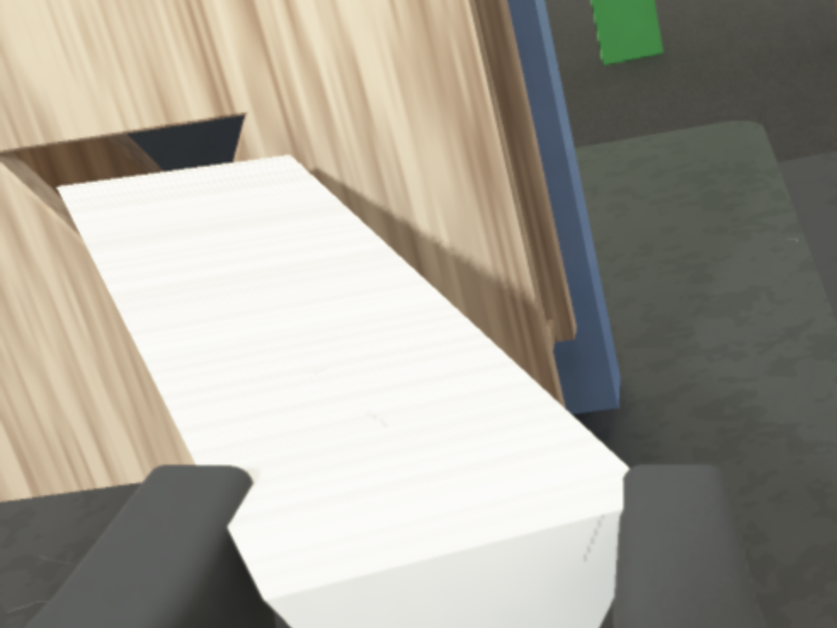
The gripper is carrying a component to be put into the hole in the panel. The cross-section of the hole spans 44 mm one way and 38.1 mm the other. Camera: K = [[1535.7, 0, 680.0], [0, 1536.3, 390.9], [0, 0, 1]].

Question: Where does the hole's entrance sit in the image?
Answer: (141, 206)

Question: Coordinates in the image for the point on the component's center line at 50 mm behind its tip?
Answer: (258, 334)

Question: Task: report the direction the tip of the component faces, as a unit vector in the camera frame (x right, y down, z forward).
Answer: [-0.45, -0.35, 0.82]

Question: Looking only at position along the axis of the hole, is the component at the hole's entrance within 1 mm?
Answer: No

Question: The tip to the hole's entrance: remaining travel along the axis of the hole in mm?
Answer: 17.0 mm

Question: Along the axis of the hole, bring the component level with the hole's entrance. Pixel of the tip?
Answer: (215, 195)

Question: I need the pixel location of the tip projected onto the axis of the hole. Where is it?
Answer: (108, 245)

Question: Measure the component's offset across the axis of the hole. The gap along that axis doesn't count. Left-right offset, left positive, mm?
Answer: -12.8 mm

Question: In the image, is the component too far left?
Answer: No

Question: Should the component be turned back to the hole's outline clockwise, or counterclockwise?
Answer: counterclockwise

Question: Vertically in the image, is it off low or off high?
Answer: High

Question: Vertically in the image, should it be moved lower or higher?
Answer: Lower

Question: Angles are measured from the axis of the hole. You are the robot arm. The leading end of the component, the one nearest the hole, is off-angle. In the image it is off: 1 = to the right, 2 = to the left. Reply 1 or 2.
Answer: 2

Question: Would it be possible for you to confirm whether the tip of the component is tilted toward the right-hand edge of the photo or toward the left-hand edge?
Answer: It is tilted toward the left-hand edge.

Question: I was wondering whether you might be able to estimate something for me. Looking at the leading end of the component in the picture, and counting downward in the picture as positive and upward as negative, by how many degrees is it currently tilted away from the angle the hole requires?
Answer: +4°

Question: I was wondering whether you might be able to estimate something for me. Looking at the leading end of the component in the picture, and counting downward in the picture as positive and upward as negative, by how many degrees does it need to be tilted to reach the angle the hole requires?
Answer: -4°
